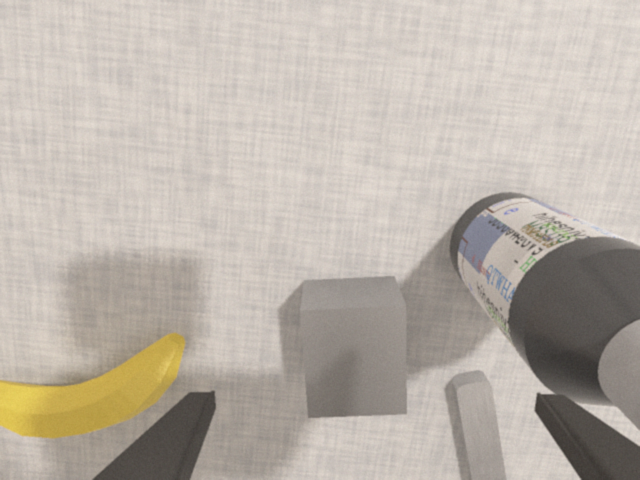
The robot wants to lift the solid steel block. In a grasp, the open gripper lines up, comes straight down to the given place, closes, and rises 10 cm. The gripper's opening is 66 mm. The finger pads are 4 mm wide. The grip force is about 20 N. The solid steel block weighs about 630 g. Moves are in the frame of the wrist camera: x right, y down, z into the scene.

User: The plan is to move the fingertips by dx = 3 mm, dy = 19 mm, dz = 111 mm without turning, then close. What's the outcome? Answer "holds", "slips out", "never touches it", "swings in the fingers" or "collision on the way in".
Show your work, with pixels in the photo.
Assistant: Open fingertips: (277, 357) and (426, 358)
Their height above the table: 29 mm
Way in: clear.
The fingers overlap it by 6 mm from their tips.
Width at the pads: 43 mm
Once gripped, the pads press on it head-on.
Weight: about 630 g
Center of mass: (353, 344), 1 mm horizontally from the middle of where it's gripped
The pads can hold that.
Answer: holds
